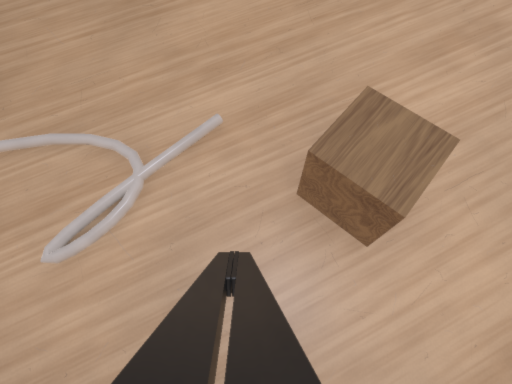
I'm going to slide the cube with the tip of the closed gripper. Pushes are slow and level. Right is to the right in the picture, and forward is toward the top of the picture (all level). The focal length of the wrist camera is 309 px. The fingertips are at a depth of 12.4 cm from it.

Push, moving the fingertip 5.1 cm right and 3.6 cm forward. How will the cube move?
It slides along with almost no turn.

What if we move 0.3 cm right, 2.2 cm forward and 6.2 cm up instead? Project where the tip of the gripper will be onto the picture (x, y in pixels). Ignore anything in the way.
(231, 118)

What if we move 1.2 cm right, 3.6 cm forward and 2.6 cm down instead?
(262, 200)
